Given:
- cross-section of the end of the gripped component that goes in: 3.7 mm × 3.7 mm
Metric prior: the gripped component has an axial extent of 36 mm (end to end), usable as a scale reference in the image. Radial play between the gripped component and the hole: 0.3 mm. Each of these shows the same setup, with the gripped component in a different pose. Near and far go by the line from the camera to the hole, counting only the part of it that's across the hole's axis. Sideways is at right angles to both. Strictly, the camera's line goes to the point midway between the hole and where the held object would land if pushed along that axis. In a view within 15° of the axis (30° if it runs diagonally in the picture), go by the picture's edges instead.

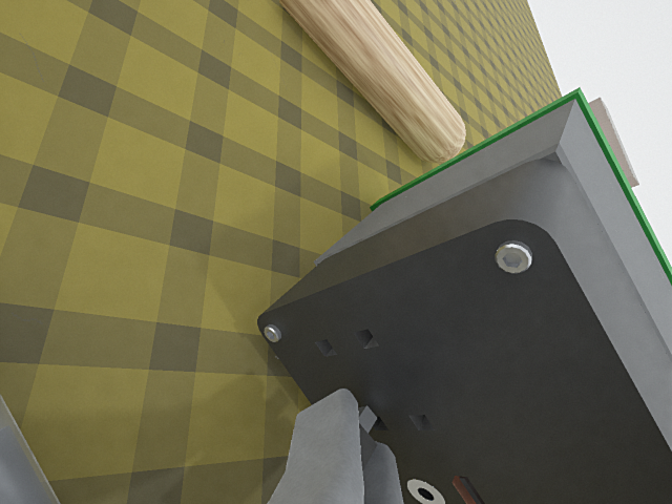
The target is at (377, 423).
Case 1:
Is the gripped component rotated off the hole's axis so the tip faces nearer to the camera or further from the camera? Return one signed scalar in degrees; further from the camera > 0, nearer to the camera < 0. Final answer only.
-1
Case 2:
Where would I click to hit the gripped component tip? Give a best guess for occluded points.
(367, 412)
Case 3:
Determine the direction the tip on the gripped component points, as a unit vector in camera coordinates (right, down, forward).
[0.54, -0.45, 0.71]
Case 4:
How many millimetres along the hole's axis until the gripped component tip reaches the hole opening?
1.0 mm

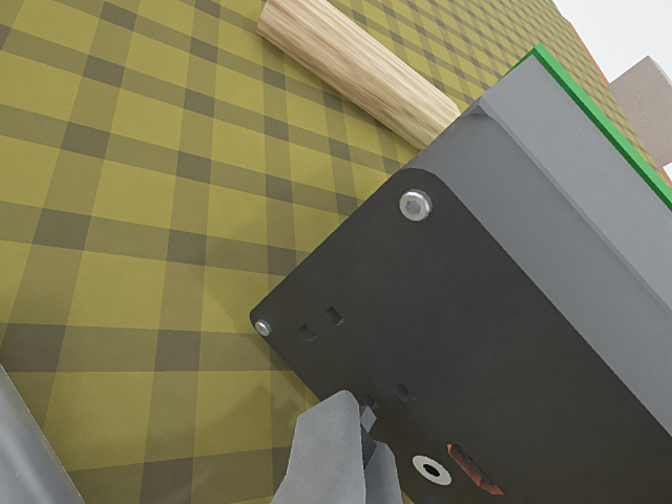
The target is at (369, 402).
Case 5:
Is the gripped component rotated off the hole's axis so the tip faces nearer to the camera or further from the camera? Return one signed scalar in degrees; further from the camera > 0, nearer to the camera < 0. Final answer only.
4
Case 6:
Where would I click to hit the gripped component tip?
(366, 411)
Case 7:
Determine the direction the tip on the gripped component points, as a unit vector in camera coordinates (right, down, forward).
[0.52, -0.45, 0.73]
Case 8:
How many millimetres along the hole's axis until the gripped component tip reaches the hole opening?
3.1 mm

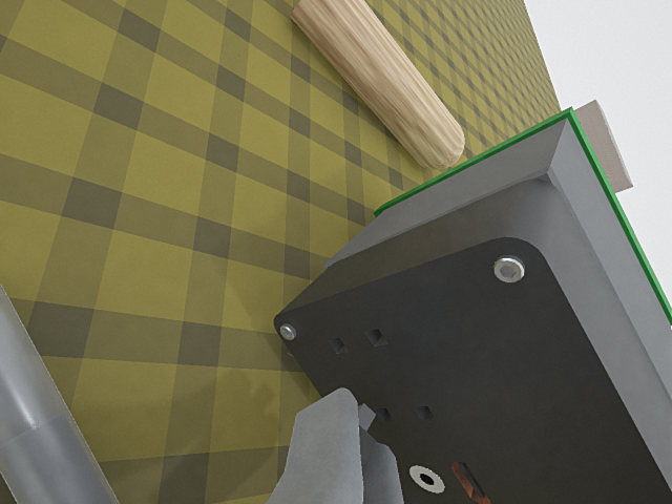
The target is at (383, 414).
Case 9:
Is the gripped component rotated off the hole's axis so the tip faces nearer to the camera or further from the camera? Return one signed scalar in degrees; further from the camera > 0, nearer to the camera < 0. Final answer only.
-4
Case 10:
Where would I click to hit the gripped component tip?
(366, 410)
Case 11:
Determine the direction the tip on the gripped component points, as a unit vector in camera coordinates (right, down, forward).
[0.53, -0.50, 0.69]
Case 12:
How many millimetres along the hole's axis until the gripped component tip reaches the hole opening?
7.9 mm

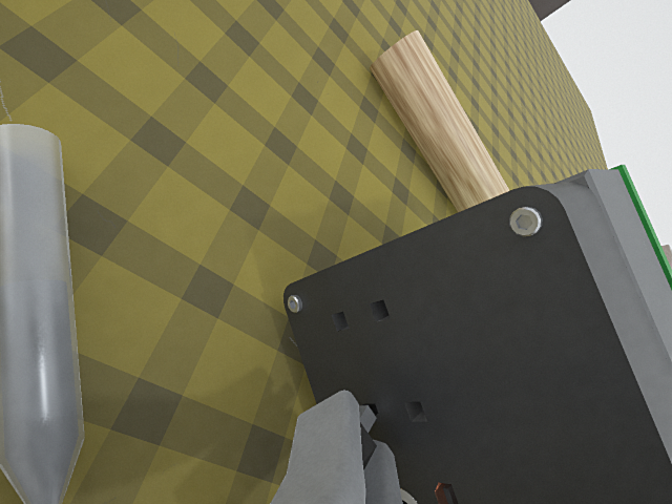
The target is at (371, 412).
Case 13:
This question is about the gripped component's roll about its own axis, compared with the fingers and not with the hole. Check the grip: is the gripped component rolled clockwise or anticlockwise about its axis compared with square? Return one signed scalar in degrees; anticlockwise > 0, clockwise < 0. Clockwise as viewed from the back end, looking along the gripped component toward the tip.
0
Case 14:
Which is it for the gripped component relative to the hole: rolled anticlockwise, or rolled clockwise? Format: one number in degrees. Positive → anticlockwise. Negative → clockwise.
1
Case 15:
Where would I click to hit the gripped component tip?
(366, 411)
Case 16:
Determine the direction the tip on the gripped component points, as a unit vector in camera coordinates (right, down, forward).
[0.52, -0.45, 0.73]
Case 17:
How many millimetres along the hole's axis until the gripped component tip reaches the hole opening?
1.6 mm

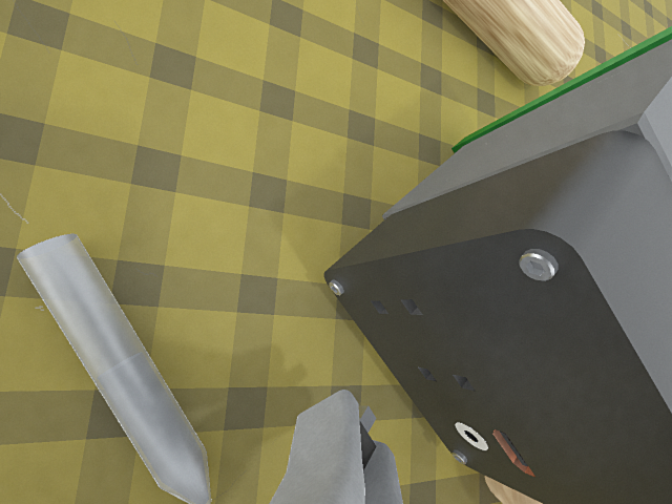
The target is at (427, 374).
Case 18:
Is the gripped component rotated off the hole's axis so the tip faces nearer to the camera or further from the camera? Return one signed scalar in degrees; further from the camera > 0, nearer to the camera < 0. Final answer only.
19
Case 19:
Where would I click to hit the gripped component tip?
(366, 411)
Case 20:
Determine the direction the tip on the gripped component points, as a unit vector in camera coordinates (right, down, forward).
[0.52, -0.45, 0.73]
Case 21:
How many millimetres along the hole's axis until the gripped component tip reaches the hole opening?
19.0 mm

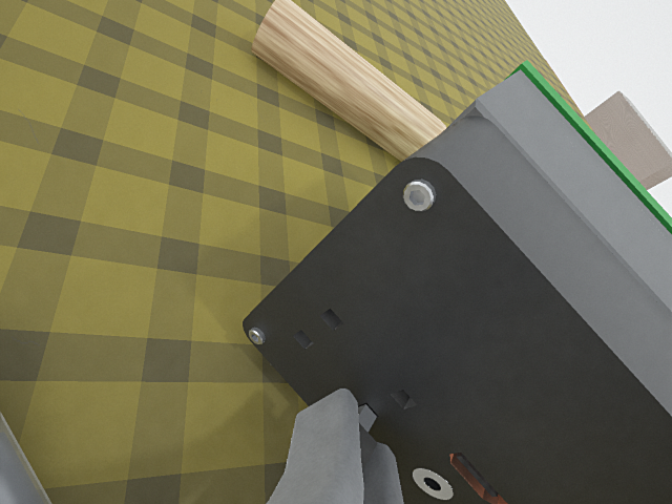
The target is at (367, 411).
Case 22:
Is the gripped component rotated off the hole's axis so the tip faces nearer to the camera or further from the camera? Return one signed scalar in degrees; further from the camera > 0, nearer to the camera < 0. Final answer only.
0
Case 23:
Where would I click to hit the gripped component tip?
(366, 411)
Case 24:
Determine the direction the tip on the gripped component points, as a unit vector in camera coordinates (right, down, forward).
[0.52, -0.46, 0.72]
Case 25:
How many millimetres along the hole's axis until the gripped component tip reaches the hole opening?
0.2 mm

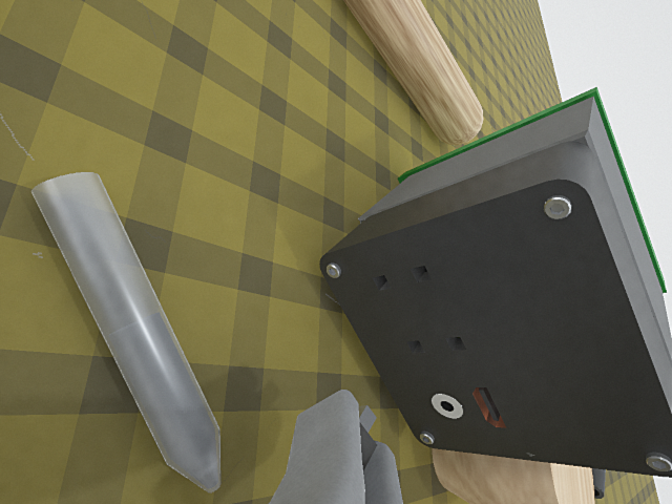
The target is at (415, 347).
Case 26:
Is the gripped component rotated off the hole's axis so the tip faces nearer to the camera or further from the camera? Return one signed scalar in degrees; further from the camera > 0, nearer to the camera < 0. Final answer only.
0
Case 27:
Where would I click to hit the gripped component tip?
(366, 411)
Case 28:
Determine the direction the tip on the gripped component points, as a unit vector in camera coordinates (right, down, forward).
[0.52, -0.45, 0.73]
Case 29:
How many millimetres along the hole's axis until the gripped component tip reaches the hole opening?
29.1 mm

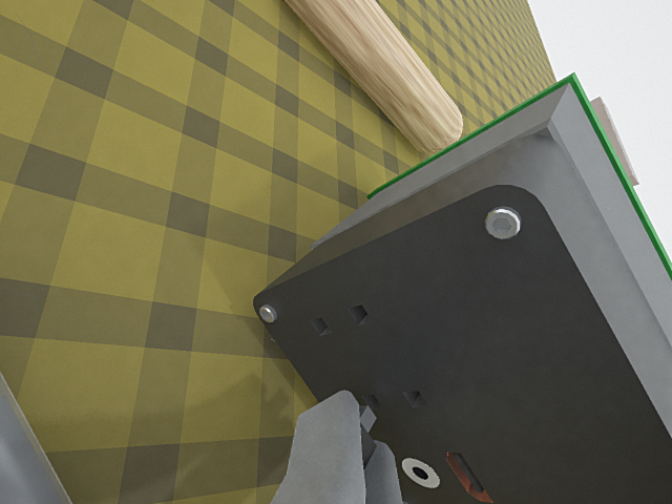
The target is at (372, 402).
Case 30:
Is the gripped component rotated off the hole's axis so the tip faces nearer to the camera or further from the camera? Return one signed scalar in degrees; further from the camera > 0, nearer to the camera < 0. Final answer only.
0
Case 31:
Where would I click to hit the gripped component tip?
(366, 411)
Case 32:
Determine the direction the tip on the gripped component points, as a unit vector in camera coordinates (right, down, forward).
[0.52, -0.45, 0.73]
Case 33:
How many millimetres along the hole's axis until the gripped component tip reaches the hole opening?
2.9 mm
